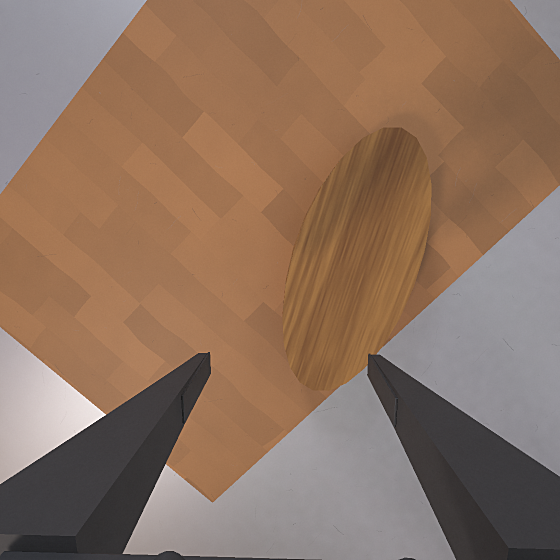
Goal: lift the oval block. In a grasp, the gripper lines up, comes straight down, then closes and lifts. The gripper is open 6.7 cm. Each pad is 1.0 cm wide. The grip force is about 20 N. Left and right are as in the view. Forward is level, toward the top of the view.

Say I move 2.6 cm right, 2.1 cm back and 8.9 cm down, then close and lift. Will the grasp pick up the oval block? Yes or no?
No

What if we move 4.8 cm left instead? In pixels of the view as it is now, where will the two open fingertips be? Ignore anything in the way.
(100, 361) and (254, 363)

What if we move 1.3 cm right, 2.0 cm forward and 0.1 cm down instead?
(240, 318) and (401, 319)

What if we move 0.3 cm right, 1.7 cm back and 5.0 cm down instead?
(236, 353) and (349, 354)

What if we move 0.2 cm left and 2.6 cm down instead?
(219, 340) and (351, 341)
